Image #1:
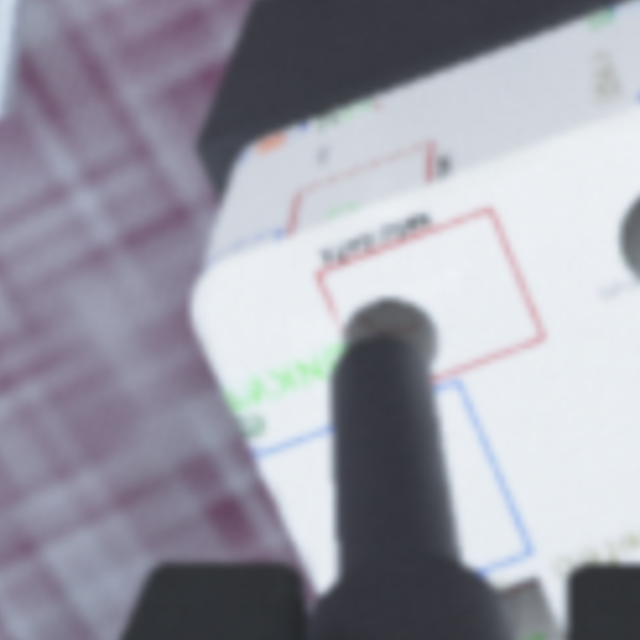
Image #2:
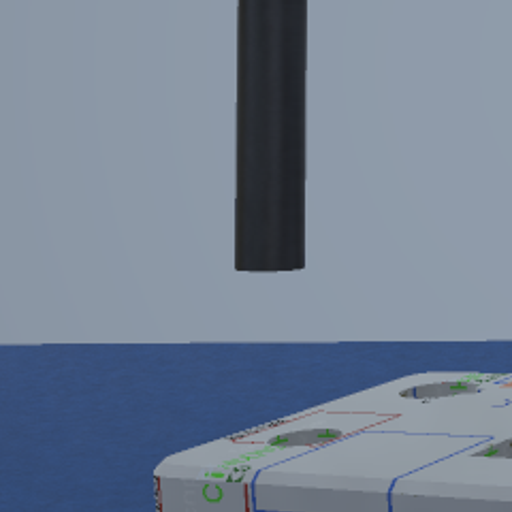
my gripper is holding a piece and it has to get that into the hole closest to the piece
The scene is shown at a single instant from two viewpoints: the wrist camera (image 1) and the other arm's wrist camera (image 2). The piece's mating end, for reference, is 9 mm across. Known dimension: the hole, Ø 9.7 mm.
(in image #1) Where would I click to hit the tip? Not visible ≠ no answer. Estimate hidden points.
(381, 383)

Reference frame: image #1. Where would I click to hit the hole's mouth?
(390, 343)

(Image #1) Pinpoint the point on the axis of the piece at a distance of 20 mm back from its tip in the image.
(393, 504)

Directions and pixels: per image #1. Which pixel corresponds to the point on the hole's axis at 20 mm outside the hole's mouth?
(383, 439)

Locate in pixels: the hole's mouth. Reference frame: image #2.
(305, 437)

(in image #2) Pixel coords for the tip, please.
(269, 268)

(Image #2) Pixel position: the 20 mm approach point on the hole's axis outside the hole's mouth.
(293, 283)

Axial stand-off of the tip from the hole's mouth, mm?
21.7 mm

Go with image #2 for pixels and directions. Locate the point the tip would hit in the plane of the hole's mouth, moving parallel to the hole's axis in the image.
(281, 432)

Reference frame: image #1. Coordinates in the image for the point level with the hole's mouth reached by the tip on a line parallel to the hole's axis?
(388, 284)

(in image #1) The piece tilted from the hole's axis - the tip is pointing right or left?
left

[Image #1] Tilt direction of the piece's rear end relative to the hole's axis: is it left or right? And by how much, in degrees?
4.6 degrees right

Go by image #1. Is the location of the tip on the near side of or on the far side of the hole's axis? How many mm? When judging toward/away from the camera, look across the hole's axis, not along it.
6.1 mm to the near side
